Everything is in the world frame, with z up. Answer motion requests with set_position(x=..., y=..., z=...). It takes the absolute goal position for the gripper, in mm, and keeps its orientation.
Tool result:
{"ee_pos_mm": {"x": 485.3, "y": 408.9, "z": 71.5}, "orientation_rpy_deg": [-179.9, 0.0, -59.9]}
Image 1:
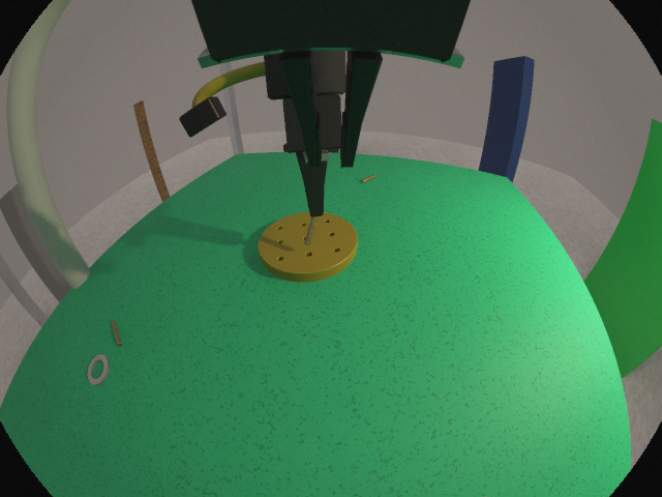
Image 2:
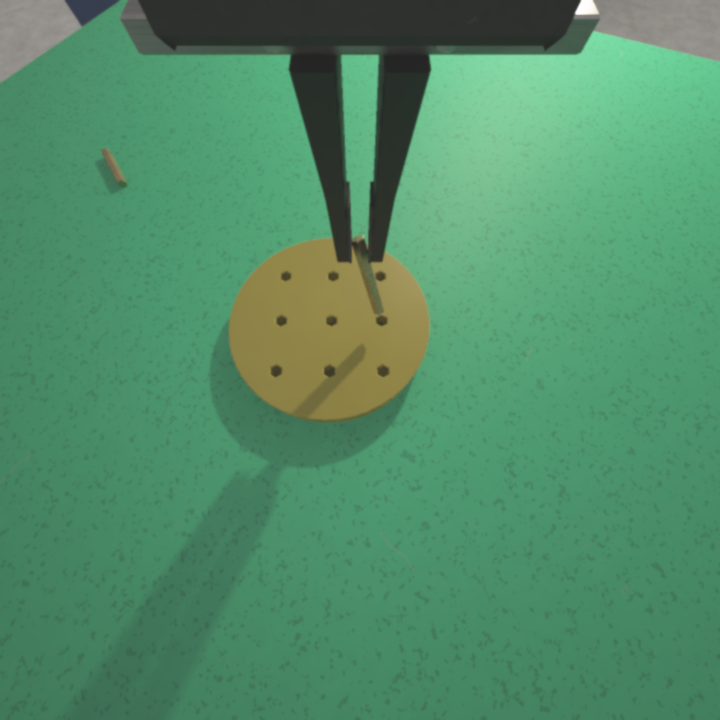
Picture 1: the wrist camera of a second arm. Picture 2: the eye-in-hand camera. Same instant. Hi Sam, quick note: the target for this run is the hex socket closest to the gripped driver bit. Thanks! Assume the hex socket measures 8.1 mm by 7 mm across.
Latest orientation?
[-179.9, 0.0, -59.9]

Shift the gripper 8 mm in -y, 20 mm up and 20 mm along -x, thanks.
set_position(x=465.3, y=400.9, z=91.5)
